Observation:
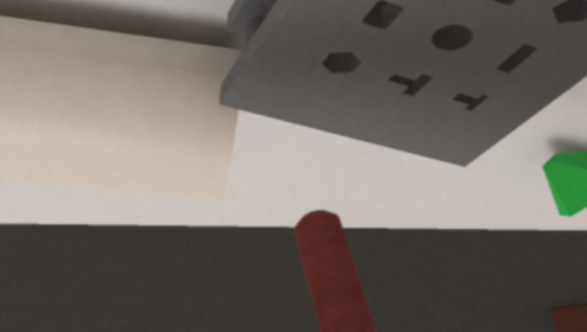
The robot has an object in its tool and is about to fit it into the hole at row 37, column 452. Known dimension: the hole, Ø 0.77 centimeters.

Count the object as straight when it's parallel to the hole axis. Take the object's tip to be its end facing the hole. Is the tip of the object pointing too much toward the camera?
No

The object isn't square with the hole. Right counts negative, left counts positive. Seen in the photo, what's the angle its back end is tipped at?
-15°

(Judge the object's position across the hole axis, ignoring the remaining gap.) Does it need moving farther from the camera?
Yes.

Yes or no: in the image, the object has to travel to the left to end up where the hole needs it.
No
